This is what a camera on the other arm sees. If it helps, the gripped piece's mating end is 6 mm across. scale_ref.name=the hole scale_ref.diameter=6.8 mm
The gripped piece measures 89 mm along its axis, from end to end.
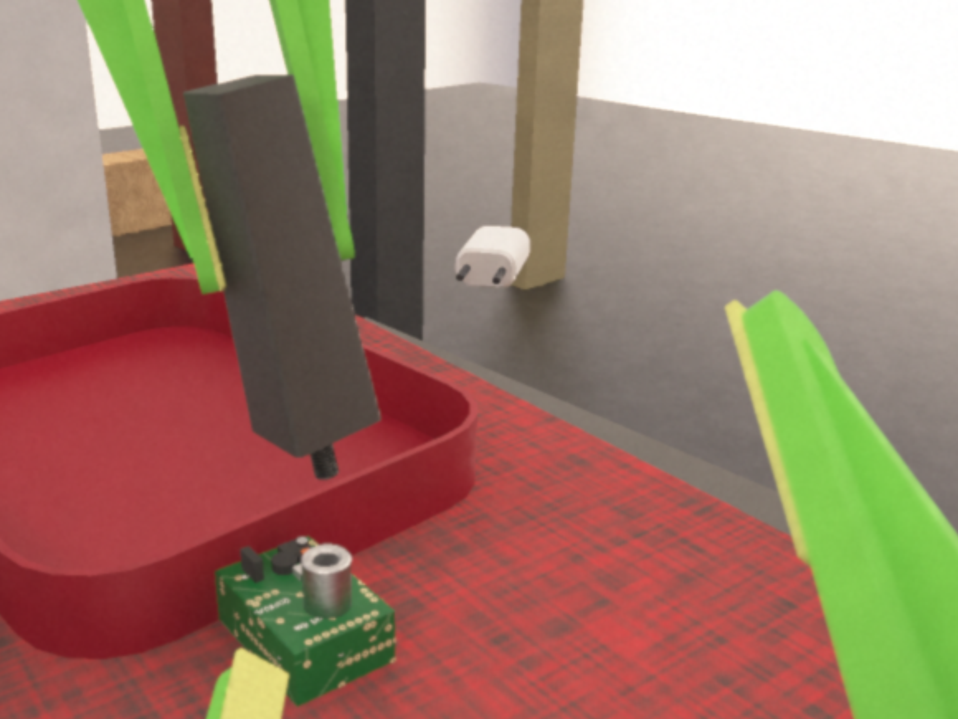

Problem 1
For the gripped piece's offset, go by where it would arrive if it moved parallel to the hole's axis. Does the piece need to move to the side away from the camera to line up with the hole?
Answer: Yes
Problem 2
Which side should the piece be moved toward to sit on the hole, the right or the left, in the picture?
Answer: left
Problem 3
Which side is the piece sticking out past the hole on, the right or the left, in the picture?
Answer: right
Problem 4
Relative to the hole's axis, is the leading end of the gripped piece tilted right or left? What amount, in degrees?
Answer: right, 9.7 degrees
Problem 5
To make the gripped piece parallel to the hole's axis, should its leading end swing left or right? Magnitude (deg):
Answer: left, 9.7 degrees
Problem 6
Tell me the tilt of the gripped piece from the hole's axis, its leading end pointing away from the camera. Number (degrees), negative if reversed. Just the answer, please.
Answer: -0.8
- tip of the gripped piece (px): (327, 474)
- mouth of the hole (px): (326, 557)
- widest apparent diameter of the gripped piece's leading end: 25 px
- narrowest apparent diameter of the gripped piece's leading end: 12 px
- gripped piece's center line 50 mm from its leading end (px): (280, 270)
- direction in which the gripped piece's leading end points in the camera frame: [0.17, 0.90, 0.40]
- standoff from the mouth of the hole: 26.7 mm
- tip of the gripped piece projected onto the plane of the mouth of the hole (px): (330, 570)
